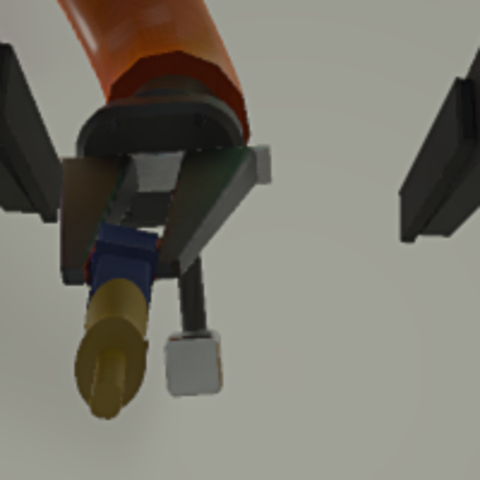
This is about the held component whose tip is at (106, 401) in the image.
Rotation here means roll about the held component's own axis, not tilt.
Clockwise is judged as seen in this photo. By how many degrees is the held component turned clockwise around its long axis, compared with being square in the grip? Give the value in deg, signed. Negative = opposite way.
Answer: 16

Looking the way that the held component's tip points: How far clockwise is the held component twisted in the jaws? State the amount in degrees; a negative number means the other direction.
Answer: -16

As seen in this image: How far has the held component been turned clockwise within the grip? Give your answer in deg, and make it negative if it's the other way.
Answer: 16
